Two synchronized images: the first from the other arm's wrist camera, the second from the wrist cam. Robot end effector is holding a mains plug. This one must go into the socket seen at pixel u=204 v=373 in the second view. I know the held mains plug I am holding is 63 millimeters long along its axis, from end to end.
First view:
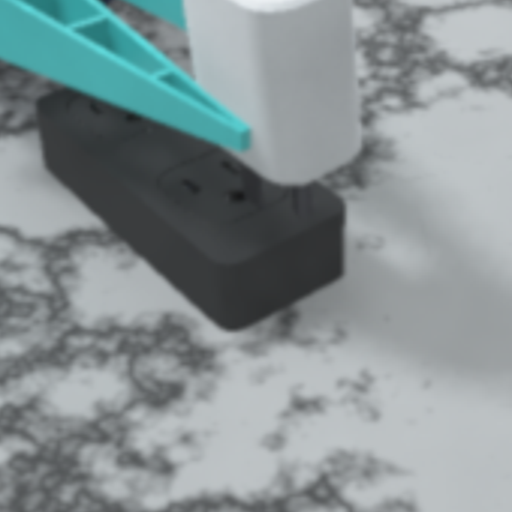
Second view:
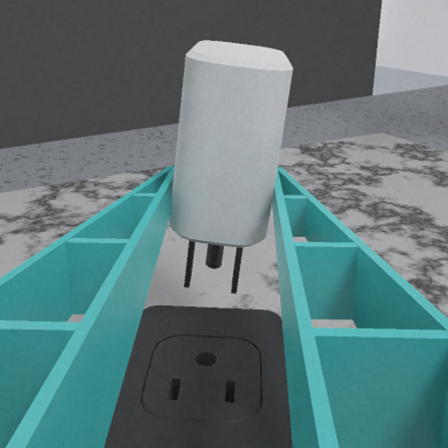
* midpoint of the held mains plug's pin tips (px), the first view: (289, 200)
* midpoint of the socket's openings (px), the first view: (222, 184)
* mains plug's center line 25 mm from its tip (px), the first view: (278, 113)
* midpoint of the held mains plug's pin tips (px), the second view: (212, 275)
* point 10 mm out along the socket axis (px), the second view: (204, 337)
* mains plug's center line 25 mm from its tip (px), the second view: (222, 193)
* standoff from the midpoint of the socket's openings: 10 mm
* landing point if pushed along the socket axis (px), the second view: (211, 308)
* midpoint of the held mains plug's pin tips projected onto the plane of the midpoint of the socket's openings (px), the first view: (290, 235)

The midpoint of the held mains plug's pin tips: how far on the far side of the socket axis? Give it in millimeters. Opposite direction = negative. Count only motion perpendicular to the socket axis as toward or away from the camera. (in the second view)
27

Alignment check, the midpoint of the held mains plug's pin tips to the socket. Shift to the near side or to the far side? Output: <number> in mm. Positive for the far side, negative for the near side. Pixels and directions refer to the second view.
-27

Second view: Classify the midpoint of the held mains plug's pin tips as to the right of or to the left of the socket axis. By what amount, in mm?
1 mm right

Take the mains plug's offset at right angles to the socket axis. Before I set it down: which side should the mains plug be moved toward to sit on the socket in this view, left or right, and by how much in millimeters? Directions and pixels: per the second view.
Left, 1 millimeter

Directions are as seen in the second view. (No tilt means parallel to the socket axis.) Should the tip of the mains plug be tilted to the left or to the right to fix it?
The tip should be tilted to the right.

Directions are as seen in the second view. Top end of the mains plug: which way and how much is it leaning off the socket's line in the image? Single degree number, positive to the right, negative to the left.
5°

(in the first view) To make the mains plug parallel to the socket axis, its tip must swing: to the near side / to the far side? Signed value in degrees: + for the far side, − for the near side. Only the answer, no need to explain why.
-3

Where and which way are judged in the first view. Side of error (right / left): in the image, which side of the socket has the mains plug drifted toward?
Right

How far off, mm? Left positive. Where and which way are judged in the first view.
-16 mm
